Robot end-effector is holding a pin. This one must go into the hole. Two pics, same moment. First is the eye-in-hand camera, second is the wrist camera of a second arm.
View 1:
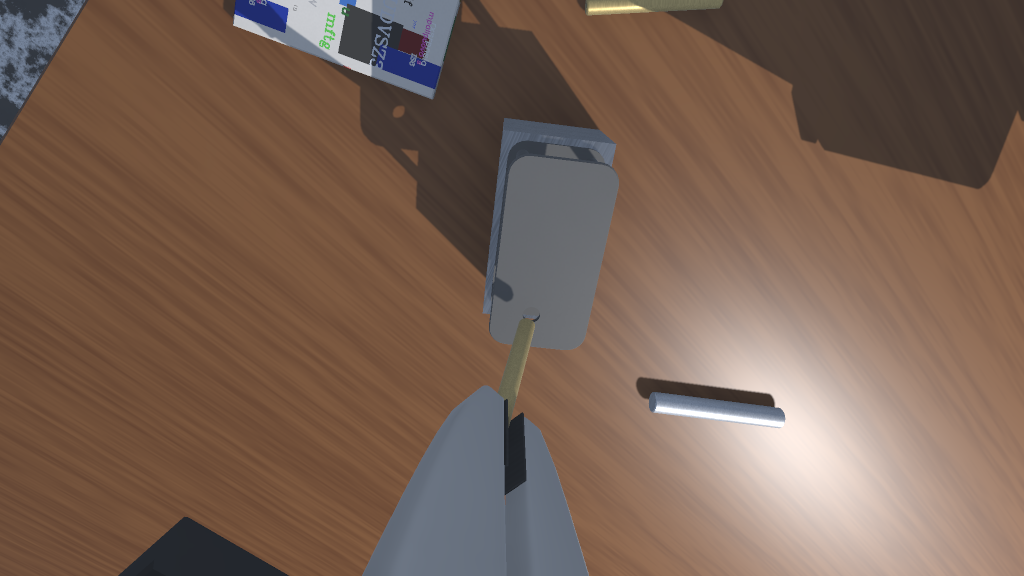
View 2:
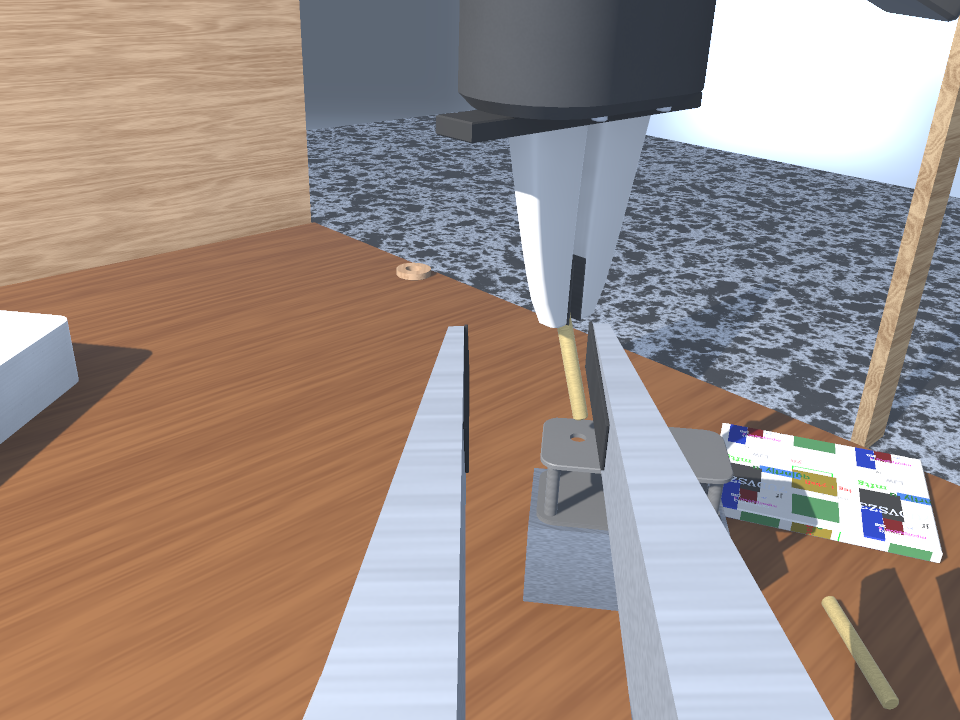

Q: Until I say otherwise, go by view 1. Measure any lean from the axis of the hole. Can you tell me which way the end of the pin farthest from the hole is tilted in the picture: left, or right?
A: Left

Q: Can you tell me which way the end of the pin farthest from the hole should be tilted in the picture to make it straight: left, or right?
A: Right

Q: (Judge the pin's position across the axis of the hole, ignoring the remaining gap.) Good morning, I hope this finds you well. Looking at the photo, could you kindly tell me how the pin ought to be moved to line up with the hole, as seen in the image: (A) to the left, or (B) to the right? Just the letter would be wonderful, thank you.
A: B

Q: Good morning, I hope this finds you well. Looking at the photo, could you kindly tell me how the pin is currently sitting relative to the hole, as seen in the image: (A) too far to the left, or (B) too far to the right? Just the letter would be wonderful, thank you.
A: A

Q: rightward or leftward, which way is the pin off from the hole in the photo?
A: leftward

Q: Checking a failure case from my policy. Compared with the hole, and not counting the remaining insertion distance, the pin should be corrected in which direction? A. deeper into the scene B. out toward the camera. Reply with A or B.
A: A

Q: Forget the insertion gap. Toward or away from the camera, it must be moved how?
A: Away from the camera

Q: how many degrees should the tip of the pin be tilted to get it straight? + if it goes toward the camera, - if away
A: -11.9°

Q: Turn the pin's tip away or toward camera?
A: away

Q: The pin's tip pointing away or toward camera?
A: toward
